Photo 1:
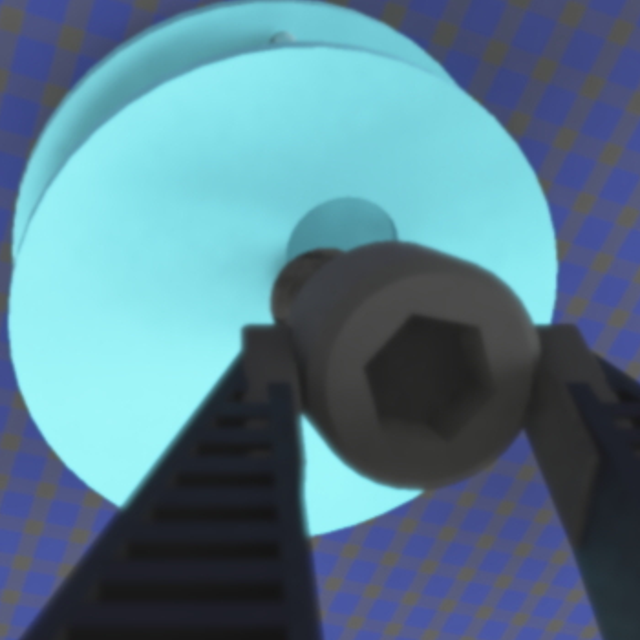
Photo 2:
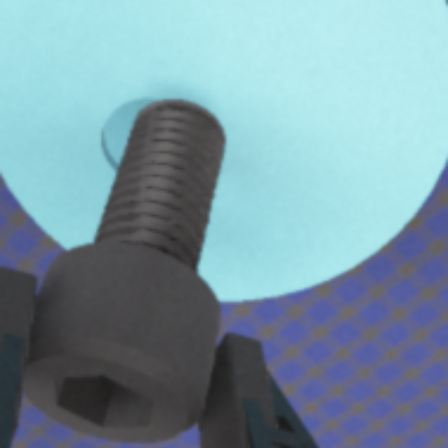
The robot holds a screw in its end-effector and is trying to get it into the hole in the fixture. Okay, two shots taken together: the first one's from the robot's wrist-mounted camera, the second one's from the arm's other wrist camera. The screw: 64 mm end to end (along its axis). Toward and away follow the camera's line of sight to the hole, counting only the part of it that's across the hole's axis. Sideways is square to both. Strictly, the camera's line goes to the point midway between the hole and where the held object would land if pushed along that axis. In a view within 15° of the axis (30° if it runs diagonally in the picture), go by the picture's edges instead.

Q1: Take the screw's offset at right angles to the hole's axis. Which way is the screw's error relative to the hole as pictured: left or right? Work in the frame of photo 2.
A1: Right

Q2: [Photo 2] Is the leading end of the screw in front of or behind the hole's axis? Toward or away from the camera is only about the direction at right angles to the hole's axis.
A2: In front

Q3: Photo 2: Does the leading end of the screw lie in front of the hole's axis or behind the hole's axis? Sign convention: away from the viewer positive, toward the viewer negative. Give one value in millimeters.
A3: -6.0

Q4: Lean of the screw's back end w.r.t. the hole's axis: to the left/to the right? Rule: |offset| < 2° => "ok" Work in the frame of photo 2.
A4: Left

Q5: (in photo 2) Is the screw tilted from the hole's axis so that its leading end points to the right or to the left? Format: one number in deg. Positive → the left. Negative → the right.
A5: -4.0

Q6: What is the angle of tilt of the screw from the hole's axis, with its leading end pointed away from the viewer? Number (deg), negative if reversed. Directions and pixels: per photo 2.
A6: -18.1

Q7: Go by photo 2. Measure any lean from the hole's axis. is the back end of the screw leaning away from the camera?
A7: yes
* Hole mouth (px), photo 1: (342, 251)
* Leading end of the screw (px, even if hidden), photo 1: (321, 301)
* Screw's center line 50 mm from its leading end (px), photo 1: (399, 357)
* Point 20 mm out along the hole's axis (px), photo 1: (369, 301)
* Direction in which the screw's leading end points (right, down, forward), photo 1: [-0.13, -0.24, 0.96]
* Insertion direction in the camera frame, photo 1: [-0.13, -0.54, 0.83]
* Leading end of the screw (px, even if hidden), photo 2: (180, 133)
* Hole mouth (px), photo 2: (149, 142)
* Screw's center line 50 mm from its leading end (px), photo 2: (123, 330)
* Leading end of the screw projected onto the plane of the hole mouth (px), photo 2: (181, 123)
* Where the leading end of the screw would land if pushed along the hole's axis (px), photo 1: (315, 287)

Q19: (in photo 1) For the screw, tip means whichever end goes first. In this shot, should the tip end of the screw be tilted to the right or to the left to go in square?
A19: It should be tilted to the right.

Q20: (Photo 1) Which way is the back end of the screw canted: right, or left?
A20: It's canted right.

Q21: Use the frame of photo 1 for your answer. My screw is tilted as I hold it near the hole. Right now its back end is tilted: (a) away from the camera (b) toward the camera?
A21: b
